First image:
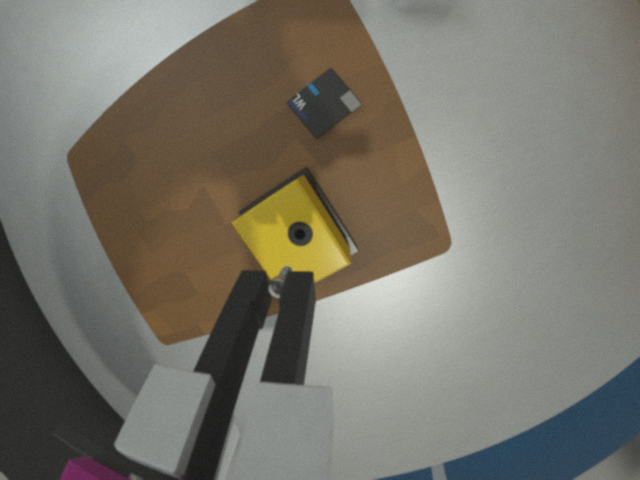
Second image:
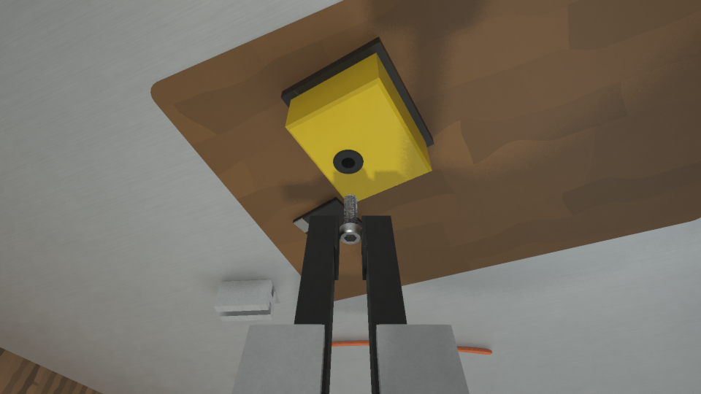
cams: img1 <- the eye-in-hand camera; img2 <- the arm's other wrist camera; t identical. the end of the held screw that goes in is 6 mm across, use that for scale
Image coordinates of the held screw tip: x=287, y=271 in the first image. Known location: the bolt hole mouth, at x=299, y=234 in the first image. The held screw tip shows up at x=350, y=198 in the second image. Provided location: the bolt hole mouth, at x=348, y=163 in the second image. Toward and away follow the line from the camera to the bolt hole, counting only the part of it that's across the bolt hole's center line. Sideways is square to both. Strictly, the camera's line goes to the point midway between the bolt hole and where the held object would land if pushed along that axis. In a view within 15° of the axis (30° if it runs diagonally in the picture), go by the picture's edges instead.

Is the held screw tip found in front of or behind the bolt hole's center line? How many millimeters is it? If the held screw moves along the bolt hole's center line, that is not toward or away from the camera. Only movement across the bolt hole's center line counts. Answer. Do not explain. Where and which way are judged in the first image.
7.9 mm behind

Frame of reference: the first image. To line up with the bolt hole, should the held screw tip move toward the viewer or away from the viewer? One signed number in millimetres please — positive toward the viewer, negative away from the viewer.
7.9

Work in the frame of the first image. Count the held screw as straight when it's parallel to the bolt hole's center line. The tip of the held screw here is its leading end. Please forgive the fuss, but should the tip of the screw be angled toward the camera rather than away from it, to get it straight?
Yes

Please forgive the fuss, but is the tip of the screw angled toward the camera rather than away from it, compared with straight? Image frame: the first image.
No

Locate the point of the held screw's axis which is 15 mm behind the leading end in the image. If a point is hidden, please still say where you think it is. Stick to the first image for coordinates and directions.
x=281, y=282

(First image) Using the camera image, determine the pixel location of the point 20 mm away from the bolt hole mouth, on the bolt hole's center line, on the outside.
x=294, y=245

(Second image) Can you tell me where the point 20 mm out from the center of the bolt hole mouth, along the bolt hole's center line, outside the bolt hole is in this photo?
x=348, y=188

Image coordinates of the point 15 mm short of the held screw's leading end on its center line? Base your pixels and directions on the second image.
x=350, y=225

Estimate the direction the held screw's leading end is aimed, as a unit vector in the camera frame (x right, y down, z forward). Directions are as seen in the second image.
[0.00, -0.73, 0.68]

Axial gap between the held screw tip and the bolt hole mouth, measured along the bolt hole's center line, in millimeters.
35.6 mm

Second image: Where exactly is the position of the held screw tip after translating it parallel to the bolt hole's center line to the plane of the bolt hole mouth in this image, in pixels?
x=350, y=150

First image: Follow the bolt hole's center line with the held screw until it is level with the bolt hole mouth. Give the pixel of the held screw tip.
x=298, y=247

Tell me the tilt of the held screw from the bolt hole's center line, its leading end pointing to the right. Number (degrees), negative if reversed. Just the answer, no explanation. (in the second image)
0
